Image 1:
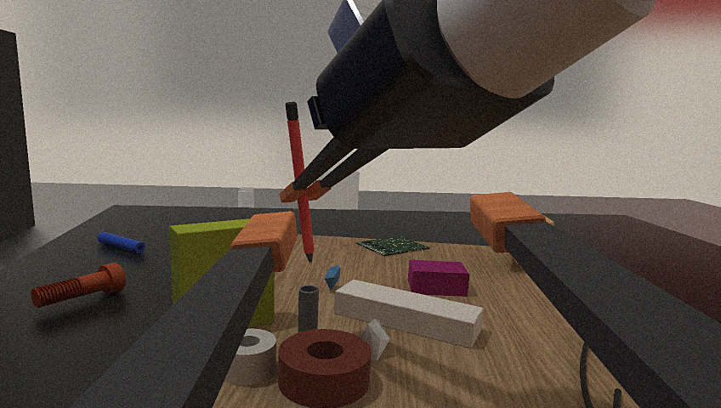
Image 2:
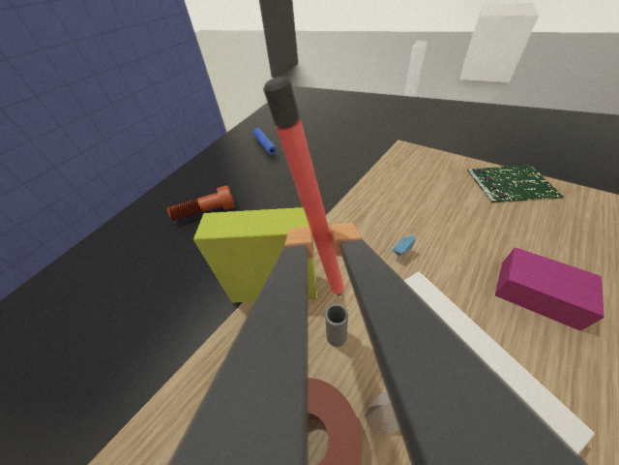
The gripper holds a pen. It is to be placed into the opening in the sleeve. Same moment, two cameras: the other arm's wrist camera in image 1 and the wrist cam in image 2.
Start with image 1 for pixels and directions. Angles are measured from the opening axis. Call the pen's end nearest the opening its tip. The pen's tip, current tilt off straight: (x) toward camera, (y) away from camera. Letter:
y

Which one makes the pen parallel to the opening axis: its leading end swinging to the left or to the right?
Left

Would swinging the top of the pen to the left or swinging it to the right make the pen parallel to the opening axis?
Right

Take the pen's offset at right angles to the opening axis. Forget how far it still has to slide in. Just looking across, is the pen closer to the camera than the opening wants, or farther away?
farther away

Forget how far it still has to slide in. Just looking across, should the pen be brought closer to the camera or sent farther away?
closer

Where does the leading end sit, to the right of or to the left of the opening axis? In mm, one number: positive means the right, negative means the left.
1
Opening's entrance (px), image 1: (308, 288)
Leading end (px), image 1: (310, 264)
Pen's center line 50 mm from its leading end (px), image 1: (302, 197)
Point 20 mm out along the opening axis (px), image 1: (309, 262)
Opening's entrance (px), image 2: (336, 314)
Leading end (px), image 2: (340, 296)
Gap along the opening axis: 17 mm
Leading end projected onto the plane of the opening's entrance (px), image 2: (339, 310)
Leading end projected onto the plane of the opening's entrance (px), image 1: (310, 287)
